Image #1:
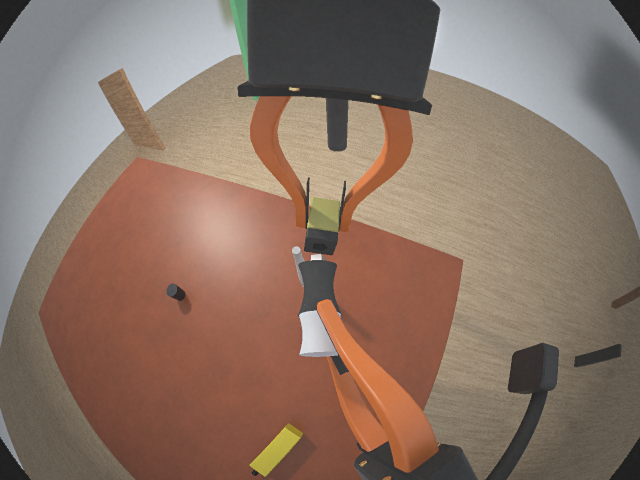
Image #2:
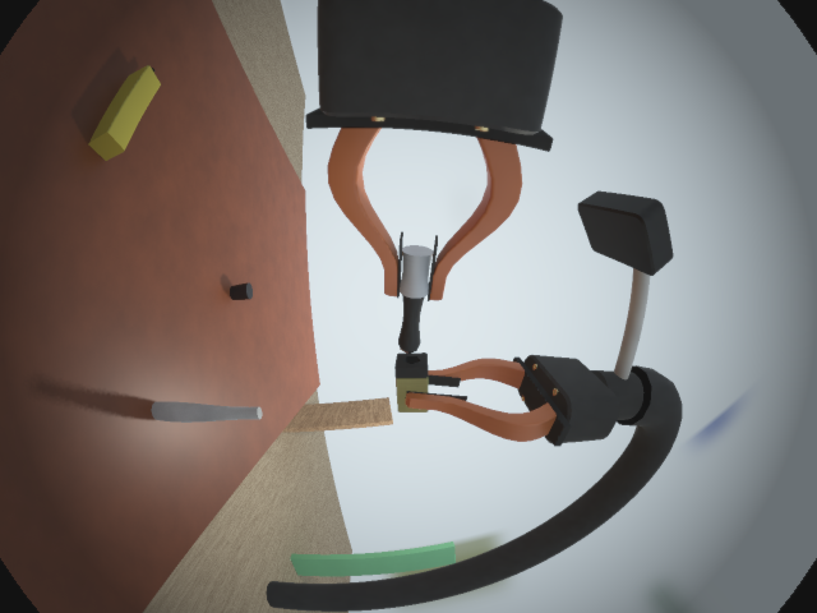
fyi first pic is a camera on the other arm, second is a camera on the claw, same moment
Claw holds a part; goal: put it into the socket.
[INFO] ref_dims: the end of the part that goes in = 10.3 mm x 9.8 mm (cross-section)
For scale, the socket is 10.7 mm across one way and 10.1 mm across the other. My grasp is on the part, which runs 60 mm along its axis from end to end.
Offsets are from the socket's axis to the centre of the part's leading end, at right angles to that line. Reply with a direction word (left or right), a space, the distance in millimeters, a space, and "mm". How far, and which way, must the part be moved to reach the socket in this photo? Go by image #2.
right 2 mm

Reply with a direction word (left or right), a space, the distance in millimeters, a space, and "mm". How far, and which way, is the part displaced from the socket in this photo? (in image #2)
left 2 mm

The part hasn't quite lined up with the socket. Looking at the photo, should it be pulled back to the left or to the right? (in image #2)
It should be pulled back to the right.

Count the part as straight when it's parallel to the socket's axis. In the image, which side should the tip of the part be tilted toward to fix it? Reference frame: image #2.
Right

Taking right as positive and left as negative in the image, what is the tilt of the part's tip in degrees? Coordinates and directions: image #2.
-6.7°

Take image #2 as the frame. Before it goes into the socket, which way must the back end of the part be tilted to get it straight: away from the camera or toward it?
The back end must be tilted 7.8° away from the camera.

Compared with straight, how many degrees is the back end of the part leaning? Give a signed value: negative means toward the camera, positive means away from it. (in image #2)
-7.8°
